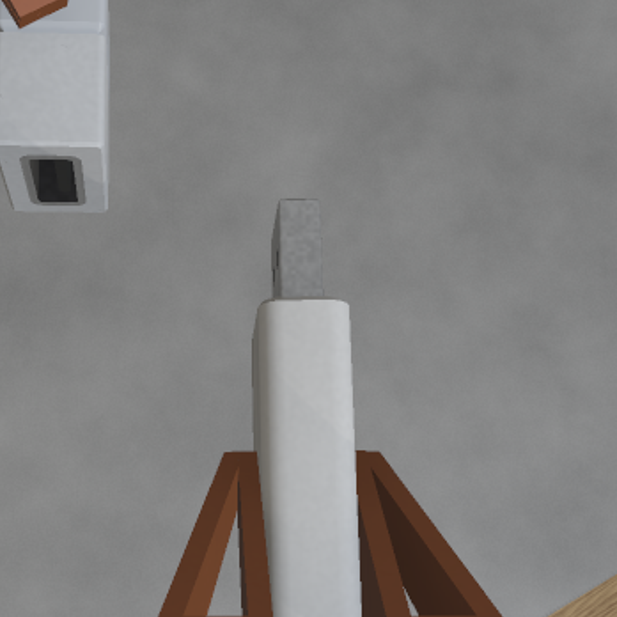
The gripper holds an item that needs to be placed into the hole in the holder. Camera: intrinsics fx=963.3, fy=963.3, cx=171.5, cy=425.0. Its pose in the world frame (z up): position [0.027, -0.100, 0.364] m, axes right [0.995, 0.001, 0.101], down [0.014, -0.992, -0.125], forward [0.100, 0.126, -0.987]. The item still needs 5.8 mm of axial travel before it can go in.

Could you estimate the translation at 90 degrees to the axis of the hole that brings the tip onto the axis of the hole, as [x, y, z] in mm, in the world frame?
[-27.4, -0.2, -5.4]
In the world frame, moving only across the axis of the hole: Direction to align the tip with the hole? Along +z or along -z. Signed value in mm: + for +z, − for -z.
-5.4
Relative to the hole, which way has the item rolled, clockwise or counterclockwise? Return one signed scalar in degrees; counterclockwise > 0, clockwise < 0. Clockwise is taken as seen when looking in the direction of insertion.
4
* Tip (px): (294, 220)
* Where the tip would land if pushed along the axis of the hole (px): (293, 172)
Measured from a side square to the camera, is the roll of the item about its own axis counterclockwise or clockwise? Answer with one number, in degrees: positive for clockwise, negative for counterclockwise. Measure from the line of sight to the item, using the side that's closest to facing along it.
6
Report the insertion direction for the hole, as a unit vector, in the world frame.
[0.00, 1.00, -0.03]
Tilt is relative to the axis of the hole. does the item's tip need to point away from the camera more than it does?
no
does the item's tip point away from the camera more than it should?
yes
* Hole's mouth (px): (54, 181)
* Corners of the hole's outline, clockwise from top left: (28, 158), (72, 159), (78, 202), (38, 201)
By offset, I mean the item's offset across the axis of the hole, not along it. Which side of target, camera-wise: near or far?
Near.
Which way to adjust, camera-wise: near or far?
Far.
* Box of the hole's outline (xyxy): [28, 158, 78, 202]
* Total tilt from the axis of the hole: 3°
